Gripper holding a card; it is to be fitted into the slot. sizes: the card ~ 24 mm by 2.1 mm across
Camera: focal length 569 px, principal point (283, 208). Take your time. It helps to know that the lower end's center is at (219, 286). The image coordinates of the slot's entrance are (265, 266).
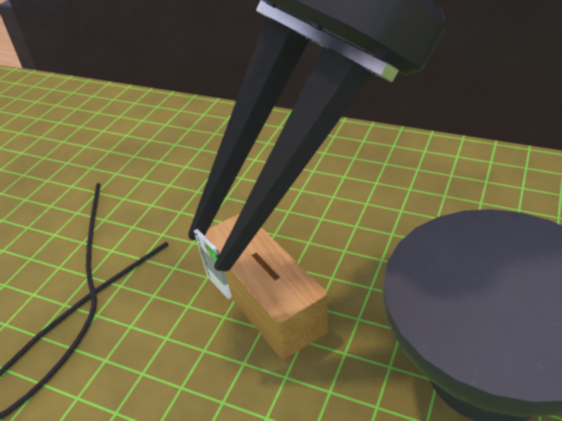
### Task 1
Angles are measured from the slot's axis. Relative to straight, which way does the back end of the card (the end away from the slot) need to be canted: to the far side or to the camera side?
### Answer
Camera side
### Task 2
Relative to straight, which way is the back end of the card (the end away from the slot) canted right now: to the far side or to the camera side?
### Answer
Far side
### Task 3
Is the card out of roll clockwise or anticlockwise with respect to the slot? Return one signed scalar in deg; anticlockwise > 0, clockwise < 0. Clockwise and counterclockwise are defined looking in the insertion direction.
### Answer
0
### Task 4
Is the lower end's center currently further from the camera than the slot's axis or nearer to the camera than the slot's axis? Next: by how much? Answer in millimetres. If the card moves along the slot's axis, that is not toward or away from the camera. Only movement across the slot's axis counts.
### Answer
Nearer, 19.2 mm
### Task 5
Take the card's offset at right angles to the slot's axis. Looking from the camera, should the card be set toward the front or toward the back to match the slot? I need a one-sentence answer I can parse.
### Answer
It should be set toward the back.
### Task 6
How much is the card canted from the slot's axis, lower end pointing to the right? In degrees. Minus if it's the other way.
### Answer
3
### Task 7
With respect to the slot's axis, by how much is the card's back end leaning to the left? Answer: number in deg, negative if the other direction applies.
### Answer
3
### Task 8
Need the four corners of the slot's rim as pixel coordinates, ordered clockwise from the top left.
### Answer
(250, 255), (256, 252), (280, 277), (275, 280)
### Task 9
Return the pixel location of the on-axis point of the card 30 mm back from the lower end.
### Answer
(206, 243)
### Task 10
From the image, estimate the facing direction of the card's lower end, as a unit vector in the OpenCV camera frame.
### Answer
[0.15, 0.82, 0.56]
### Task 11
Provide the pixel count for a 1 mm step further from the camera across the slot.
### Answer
1.3
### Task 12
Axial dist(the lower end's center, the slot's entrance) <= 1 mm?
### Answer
No
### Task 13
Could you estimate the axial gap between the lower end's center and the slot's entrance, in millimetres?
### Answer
11.0 mm
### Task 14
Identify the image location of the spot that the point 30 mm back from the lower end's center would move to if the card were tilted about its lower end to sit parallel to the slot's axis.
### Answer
(210, 247)
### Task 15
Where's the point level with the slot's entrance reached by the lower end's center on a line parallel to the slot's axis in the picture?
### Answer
(222, 300)
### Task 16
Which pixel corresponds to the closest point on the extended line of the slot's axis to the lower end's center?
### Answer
(263, 252)
